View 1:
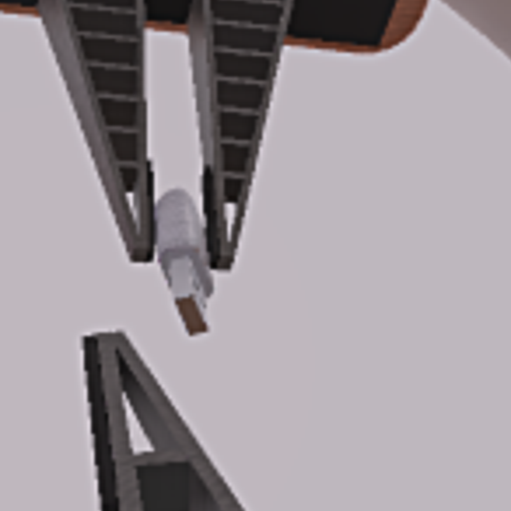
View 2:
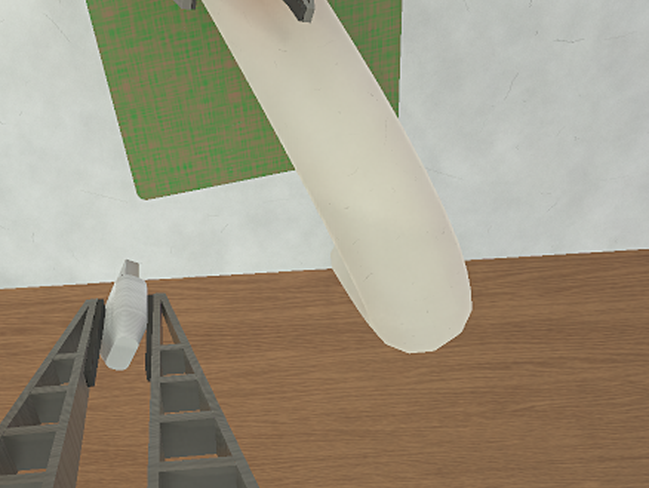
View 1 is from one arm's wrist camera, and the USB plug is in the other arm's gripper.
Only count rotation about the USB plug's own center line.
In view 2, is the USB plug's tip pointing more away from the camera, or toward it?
away
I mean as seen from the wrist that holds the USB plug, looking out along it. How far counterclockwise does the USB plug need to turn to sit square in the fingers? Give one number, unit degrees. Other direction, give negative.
28.0
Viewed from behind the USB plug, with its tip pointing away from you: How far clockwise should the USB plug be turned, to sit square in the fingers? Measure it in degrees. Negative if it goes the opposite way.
-28.0
